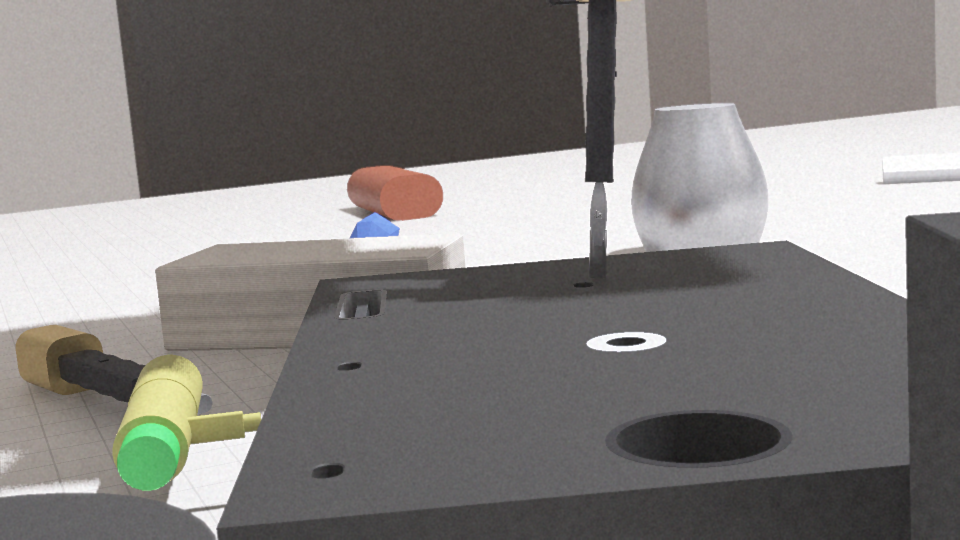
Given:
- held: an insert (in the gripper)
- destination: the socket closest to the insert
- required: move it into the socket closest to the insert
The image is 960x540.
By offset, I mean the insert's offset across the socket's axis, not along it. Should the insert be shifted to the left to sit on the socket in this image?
Yes
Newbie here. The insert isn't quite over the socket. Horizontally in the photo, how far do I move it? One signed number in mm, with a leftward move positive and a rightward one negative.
+2.7 mm
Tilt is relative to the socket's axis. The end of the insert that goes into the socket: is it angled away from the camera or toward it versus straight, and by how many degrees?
Toward the camera, 3°
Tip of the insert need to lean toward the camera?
No
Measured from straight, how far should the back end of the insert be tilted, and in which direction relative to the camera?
3°, toward the camera
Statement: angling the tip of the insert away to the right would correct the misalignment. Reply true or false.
true
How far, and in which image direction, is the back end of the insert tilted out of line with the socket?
5° to the right
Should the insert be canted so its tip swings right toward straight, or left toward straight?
Right
